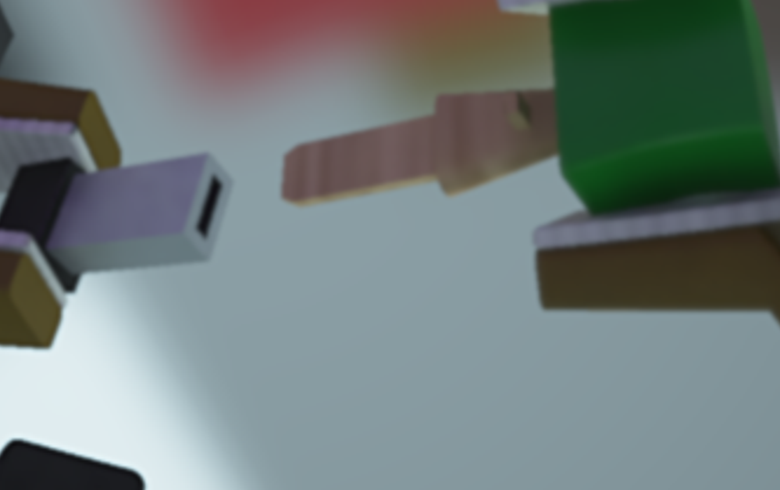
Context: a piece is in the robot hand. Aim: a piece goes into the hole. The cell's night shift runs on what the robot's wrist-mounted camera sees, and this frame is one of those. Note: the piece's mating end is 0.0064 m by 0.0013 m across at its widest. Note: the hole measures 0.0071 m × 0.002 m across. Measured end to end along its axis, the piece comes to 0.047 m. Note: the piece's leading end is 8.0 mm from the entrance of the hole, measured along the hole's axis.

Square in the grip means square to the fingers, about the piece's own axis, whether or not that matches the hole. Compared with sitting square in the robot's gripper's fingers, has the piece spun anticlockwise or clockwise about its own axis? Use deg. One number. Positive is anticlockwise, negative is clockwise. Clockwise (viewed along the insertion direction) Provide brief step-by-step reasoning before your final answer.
Across its tip, its midline runs from (283, 199) to (286, 157)
Square in the fingers, that would run from (289, 201) to (280, 155)
So it's rolled about 29° clockwise
=> -29

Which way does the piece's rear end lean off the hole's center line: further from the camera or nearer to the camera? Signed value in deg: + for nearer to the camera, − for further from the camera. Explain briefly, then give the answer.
If it were straight, the piece would be seen about 59° from end-on
It's seen about 62° from end-on
Its rear end leans 62 - 59 = 3° further from the camera, so its tip points nearer to the camera
=> -3

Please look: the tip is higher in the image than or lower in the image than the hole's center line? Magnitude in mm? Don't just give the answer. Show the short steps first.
Tip at (284, 178), hole at (209, 206)
Gap along the axis ≈ 8.0 mm
Pushed straight in, it lands at (218, 188)
Its miss has a component of 16.2 px toward the top of the picture
Scale that way ≈ 9.74 px/mm
Offset = 16.2 / 9.74 = 1.7 mm
=> 1.7 mm higher

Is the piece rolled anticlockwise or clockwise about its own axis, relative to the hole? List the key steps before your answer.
Across its tip, its midline runs from (283, 199) to (286, 157)
Matched to the hole, that would run from (280, 197) to (288, 159)
So it's rolled about 12° anticlockwise
=> Anticlockwise

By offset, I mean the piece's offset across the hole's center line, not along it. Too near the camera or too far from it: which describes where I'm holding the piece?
Too far from it.

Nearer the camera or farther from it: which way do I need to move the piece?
Nearer the camera.

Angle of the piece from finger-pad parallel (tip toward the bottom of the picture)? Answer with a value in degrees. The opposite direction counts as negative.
3

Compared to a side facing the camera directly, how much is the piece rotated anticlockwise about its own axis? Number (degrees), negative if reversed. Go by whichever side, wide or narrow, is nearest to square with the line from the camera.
-30
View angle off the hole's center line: 56 deg
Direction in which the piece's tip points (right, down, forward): [-0.83, 0.23, 0.51]
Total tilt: 3 deg
